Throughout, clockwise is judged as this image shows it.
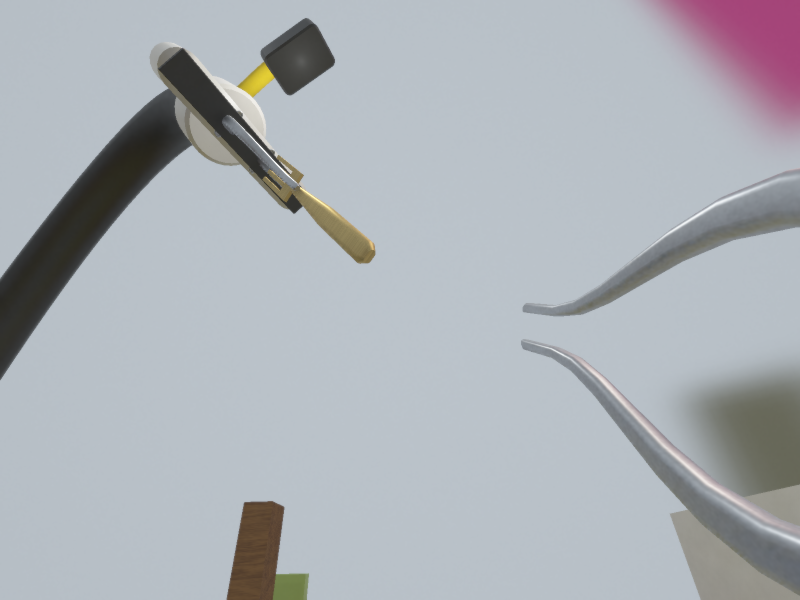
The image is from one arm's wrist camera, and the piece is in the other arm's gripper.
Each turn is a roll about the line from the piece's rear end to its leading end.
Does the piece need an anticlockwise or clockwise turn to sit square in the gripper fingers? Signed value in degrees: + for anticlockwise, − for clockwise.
-15
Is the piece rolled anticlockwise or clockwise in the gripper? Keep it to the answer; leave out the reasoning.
Anticlockwise
